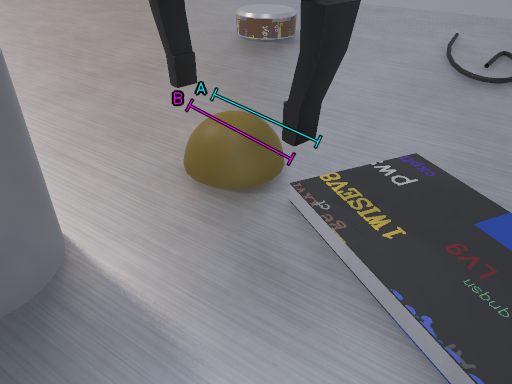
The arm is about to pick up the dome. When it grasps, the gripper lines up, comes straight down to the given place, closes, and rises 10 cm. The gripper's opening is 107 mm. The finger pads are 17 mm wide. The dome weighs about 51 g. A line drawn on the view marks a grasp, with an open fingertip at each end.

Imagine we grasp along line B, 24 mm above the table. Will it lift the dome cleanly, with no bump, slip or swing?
No.
